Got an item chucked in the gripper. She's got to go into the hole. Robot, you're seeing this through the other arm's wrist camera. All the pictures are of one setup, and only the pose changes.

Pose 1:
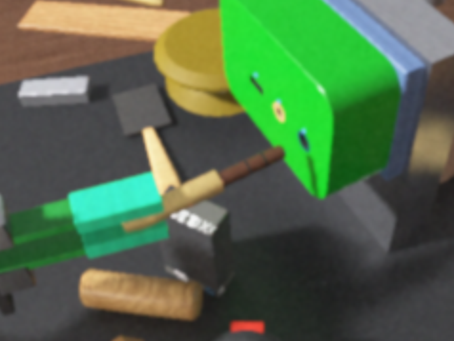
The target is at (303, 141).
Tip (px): (283, 150)
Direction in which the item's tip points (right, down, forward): [0.88, -0.39, 0.27]

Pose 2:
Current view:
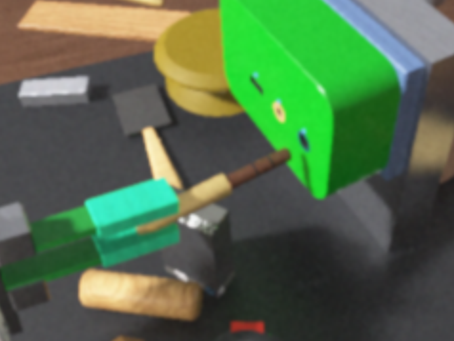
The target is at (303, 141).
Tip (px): (289, 152)
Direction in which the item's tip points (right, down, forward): [0.88, -0.41, 0.23]

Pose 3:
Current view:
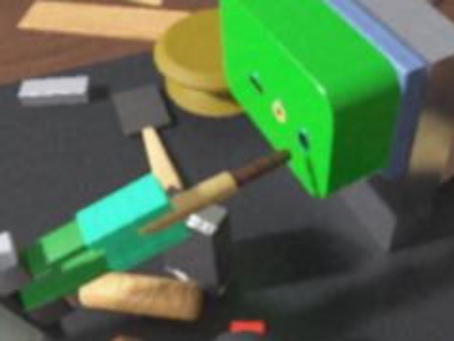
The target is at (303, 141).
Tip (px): (289, 153)
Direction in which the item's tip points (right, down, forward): [0.82, -0.36, 0.44]

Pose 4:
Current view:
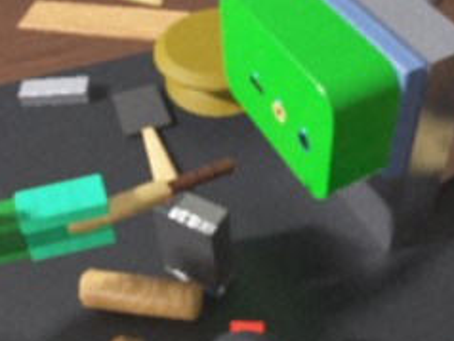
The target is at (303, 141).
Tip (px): (233, 164)
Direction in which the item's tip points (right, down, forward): [0.88, -0.31, 0.37]

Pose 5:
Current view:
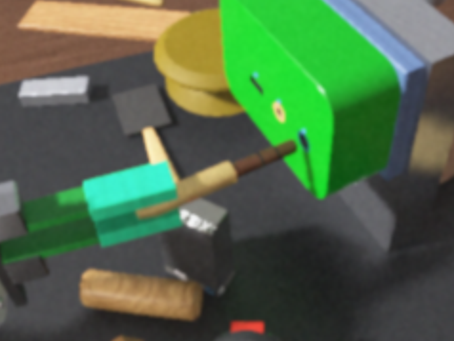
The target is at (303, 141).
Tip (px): (295, 145)
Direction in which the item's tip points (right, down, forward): [0.88, -0.35, 0.31]

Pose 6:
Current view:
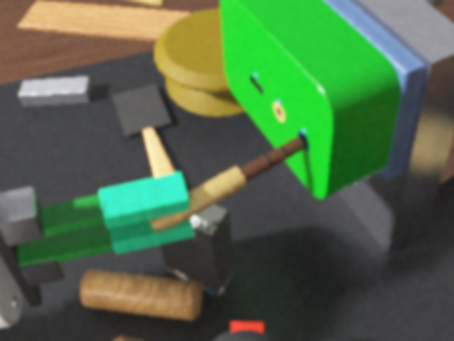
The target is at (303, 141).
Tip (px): (302, 141)
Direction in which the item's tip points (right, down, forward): [0.86, -0.46, 0.19]

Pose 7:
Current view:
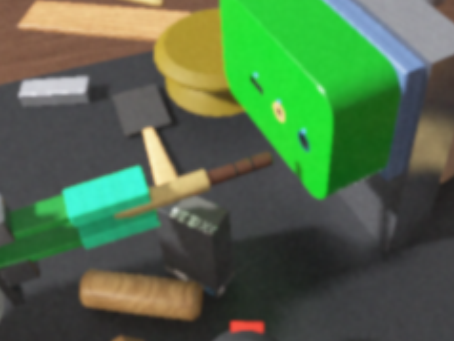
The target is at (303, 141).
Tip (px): (271, 157)
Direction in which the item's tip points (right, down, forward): [0.93, -0.30, 0.21]

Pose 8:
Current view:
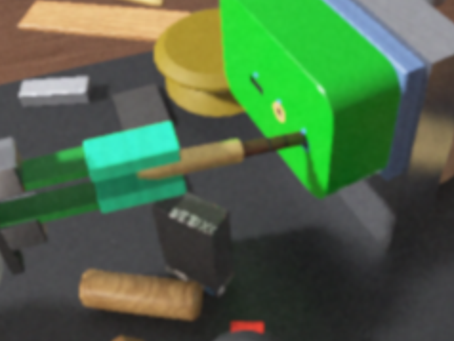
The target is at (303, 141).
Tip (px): (302, 137)
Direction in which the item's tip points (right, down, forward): [0.90, -0.15, 0.41]
